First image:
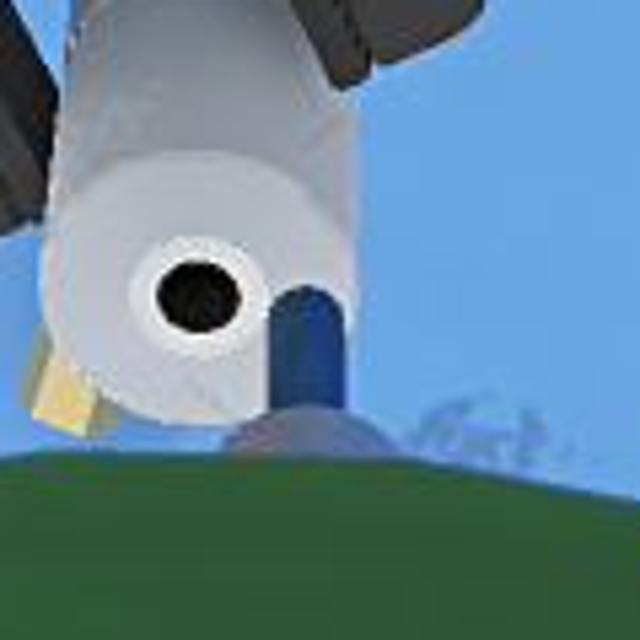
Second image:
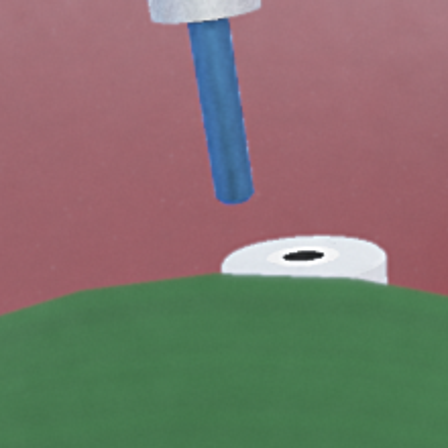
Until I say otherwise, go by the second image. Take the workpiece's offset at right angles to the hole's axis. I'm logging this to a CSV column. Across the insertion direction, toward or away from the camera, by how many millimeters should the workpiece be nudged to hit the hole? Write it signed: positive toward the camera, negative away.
1
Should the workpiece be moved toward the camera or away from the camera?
toward the camera
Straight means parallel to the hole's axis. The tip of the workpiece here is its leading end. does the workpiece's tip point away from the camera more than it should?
yes
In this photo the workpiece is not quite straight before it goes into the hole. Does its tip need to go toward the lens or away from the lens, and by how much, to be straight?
Toward the lens, 4°
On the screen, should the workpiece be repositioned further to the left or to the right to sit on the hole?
It should be repositioned further to the right.
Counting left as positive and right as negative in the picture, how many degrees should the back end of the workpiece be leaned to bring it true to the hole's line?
-3°
